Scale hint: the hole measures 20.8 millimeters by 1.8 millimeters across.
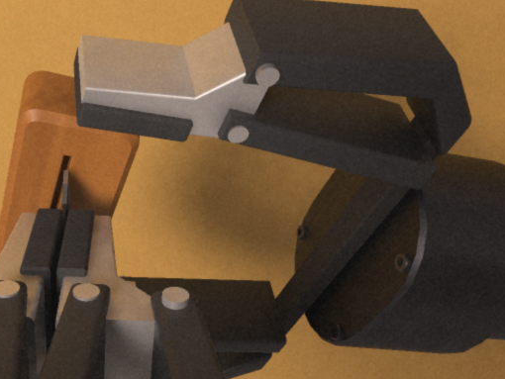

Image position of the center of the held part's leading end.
(68, 199)
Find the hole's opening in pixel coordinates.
(59, 188)
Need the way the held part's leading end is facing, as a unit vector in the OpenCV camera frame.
[0.00, -0.80, 0.61]
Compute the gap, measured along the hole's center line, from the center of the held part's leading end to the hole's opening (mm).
0.8
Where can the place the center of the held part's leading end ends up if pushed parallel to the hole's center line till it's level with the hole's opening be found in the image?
(68, 197)
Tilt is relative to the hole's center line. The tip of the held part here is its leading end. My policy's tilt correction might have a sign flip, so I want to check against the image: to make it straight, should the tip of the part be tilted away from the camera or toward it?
The tip should be tilted away from the camera.
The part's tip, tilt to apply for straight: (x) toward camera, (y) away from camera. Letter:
y
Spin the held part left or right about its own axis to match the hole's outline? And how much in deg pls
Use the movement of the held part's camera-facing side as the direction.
14° right
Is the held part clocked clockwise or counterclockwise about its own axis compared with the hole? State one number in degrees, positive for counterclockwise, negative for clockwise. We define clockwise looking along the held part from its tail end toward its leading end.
+14
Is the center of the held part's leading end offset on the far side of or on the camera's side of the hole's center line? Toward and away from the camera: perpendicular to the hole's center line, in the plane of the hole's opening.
far side
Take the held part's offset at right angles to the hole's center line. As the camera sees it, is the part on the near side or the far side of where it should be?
the far side
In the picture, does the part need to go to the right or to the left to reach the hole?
It needs to go to the left.
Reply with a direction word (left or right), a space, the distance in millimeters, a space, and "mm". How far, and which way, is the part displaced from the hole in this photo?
right 2.2 mm
